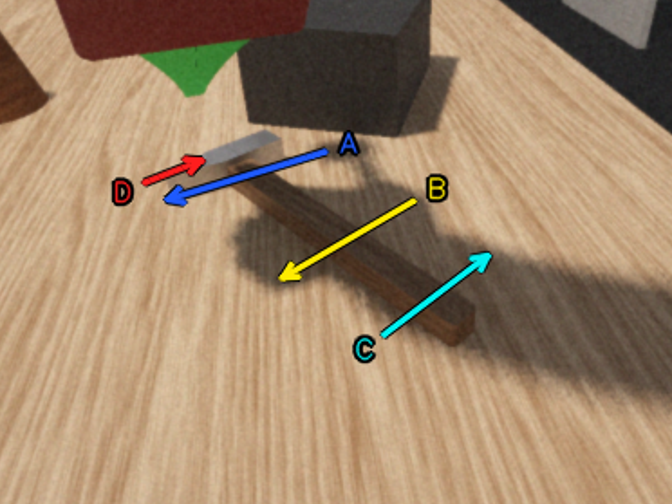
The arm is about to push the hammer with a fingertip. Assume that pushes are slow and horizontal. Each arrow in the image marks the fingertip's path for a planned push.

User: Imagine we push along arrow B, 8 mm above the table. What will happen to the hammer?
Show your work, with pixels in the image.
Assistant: The push goes from (413, 201) to (282, 277).
In the image, it goes mostly left.
The center of mass is at (248, 171).
The push's line passes below the center of mass.
Pushing left, below the center of mass, turns it clockwise.
Answer: It slides, and turns clockwise by about 25° (seen from above).
